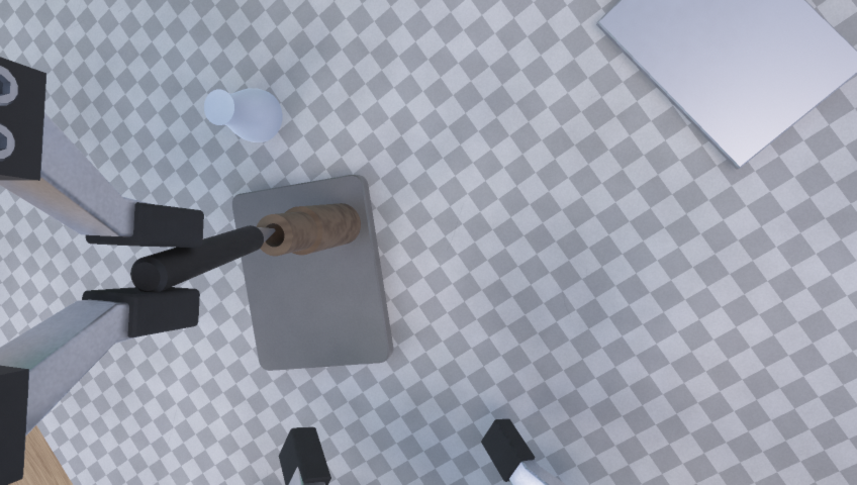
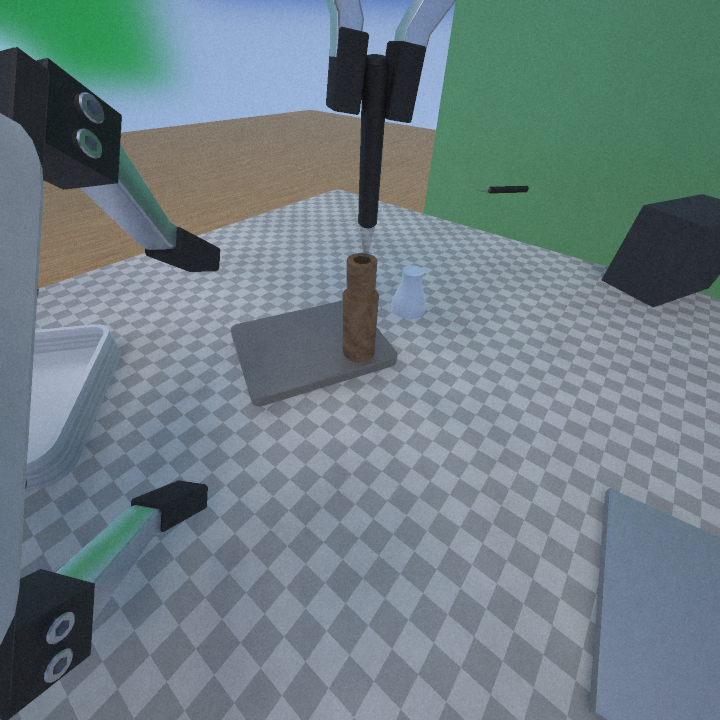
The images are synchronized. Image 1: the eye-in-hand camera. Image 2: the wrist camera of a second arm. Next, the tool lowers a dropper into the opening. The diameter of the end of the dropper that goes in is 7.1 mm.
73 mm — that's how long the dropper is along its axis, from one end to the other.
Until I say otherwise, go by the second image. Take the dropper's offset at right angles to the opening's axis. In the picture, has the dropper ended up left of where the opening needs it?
No
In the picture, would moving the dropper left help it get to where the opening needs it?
Yes
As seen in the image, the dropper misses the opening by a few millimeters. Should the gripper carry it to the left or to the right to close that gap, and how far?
To the left, 1.6 mm
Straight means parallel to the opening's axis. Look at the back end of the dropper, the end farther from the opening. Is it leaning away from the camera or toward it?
Toward it
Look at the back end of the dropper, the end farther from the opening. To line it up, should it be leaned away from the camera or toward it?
Away
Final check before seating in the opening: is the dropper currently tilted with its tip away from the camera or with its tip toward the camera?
It is tilted with its tip 11° away from the camera.
